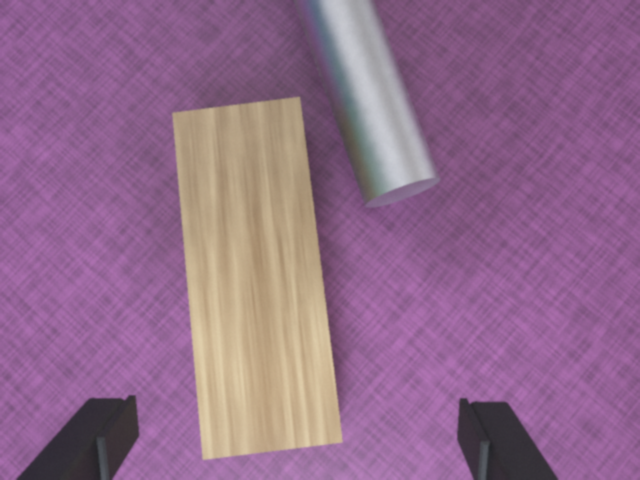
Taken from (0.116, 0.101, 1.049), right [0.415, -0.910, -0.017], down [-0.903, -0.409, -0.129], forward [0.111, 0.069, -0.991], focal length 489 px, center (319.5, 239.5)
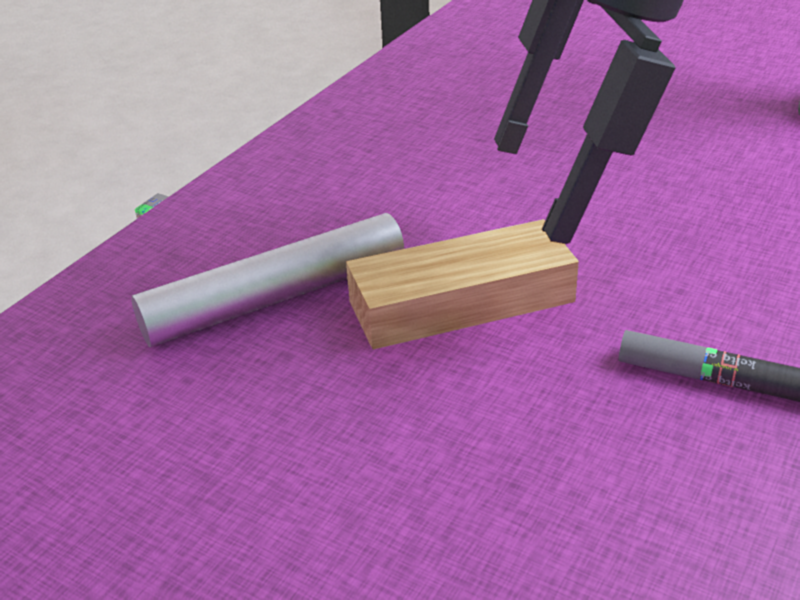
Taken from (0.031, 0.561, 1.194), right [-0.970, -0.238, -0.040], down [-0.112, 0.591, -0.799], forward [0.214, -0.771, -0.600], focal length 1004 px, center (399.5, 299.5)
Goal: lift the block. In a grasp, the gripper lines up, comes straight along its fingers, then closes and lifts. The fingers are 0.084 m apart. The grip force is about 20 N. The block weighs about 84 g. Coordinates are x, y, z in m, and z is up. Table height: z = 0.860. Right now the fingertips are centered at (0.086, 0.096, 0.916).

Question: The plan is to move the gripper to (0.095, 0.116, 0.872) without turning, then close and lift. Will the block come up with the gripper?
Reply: Yes.

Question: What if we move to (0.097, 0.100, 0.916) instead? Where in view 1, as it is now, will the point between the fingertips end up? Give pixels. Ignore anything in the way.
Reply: (298, 371)

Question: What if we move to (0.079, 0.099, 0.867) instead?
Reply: (288, 401)
